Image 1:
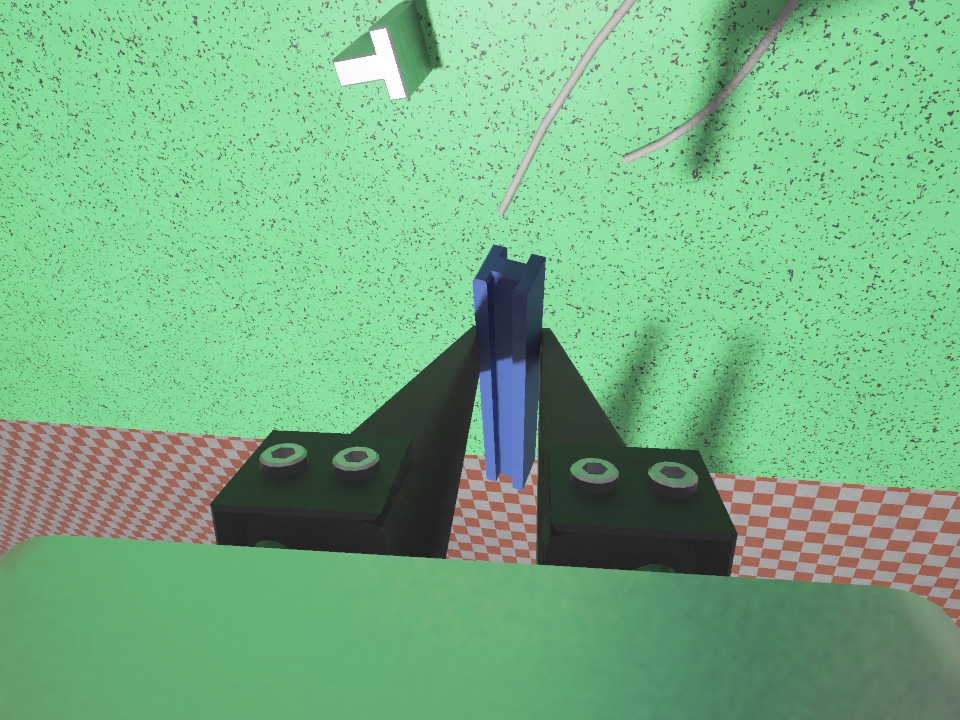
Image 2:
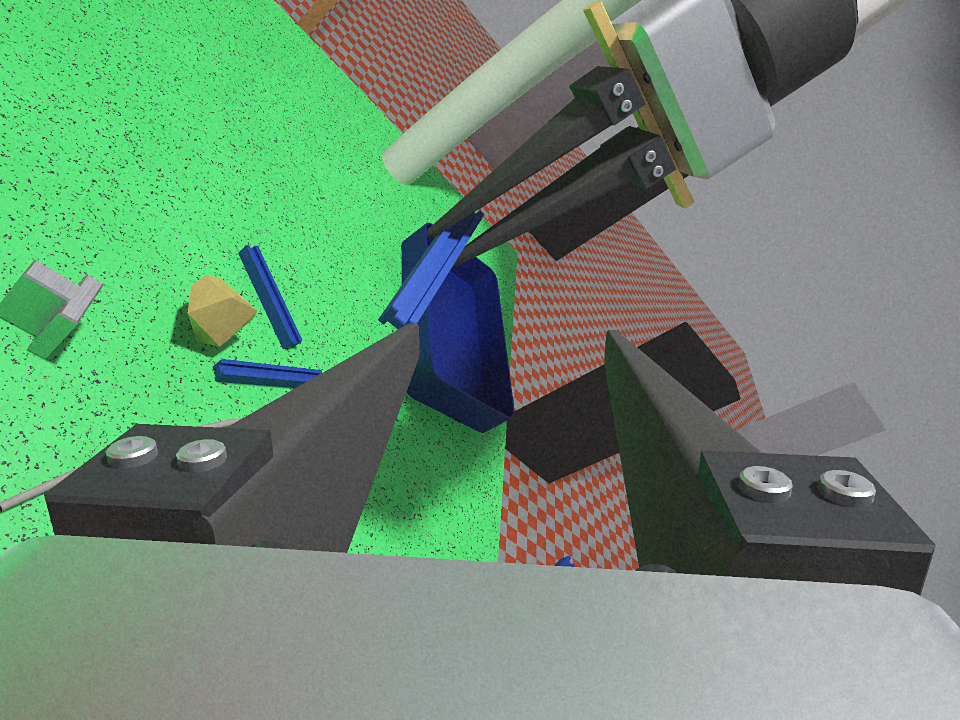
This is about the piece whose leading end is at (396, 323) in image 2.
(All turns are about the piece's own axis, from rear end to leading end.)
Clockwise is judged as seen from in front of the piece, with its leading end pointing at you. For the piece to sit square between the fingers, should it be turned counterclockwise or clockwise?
Clockwise
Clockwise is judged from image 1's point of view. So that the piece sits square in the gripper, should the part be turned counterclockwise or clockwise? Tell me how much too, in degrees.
Counterclockwise, 17.4°
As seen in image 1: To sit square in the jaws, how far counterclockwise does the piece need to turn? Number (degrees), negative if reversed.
17.4
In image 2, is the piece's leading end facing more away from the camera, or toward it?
Toward
